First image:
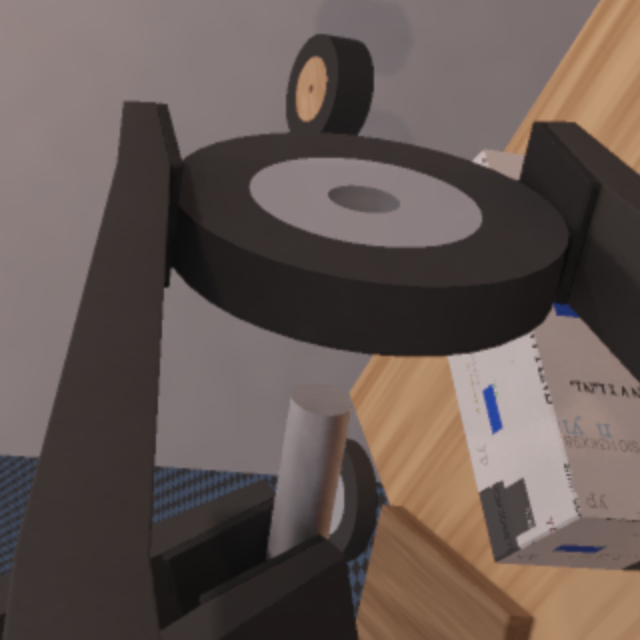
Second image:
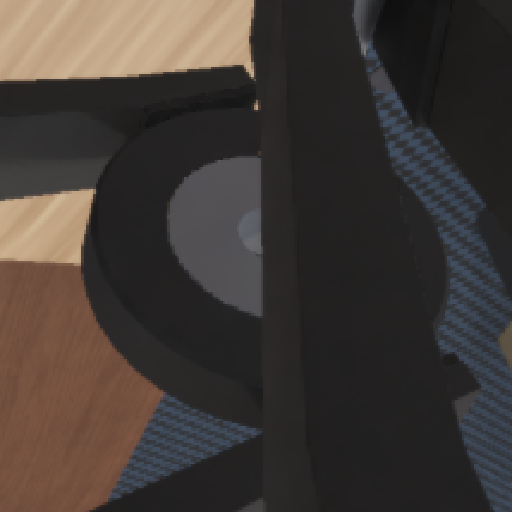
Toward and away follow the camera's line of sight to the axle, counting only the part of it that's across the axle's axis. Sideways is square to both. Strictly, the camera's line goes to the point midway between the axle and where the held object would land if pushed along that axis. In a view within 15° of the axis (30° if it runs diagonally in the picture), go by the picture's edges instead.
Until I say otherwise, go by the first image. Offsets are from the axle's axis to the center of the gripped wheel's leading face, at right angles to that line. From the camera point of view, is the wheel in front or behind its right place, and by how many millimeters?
Behind, 3.6 mm
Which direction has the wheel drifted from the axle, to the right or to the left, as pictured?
It has drifted to the right.
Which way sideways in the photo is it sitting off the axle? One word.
right
